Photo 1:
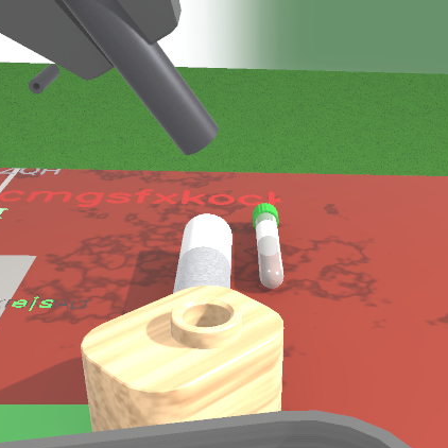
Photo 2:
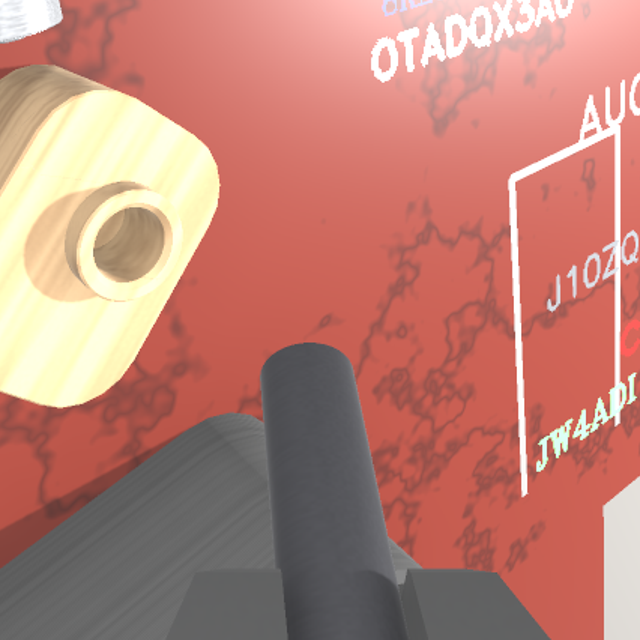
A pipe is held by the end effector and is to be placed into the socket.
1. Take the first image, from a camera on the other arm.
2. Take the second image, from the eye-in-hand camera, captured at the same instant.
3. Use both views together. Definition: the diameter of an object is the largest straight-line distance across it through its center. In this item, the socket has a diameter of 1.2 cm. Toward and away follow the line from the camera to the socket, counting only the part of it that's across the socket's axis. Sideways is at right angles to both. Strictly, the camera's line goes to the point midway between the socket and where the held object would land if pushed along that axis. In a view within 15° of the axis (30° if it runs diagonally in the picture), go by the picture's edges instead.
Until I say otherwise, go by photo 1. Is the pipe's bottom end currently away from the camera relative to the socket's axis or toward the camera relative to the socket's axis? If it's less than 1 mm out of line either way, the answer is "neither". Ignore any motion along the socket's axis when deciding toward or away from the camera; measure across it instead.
away

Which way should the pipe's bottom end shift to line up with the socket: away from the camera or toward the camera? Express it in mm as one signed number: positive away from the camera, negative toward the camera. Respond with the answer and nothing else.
-1.4

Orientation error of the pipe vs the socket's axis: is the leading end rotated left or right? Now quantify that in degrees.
right, 33°

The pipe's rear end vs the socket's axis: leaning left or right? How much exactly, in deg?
left, 33°

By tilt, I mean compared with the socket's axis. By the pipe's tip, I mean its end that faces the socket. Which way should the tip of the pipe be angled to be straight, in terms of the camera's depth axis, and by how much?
Toward the camera, 11°
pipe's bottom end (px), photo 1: (200, 139)
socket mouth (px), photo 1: (206, 312)
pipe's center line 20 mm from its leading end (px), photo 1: (143, 63)
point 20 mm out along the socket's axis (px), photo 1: (204, 238)
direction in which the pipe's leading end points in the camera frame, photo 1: [0.49, 0.61, 0.62]
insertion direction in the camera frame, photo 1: [-0.03, 0.86, 0.51]
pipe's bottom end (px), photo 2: (306, 376)
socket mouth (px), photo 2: (132, 247)
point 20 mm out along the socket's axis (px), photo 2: (199, 299)
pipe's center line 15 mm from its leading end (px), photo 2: (325, 512)
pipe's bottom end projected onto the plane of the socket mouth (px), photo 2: (129, 239)
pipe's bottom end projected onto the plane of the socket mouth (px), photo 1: (205, 309)

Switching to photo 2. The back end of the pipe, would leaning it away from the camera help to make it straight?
Yes

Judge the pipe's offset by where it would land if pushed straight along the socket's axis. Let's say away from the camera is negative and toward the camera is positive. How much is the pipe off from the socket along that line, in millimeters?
+1.3 mm

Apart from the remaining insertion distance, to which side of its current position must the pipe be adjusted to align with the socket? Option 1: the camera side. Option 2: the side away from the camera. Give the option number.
2

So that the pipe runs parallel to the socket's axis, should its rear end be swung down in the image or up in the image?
up

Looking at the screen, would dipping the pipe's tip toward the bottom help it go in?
Yes
